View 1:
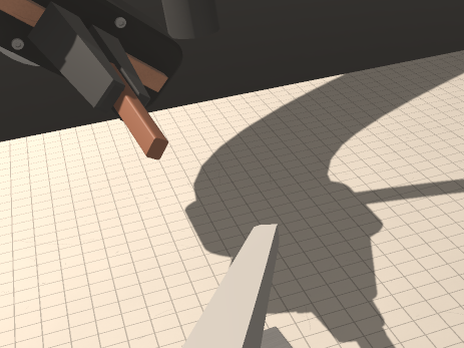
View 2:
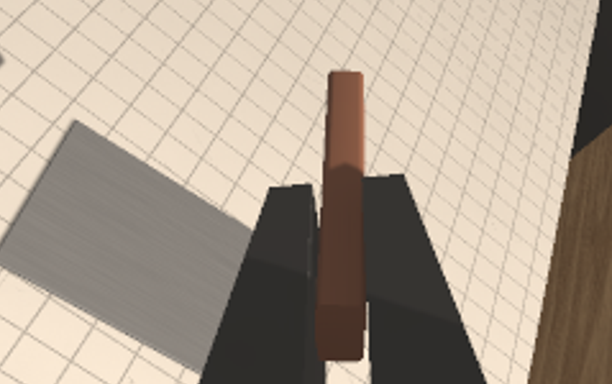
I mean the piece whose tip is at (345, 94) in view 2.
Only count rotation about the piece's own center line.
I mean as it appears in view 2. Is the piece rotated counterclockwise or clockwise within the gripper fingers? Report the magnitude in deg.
Clockwise, 10°

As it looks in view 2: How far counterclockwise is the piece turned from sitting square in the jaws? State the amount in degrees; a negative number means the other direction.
-10

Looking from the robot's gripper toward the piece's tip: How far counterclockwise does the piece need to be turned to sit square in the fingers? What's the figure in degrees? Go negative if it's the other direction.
10
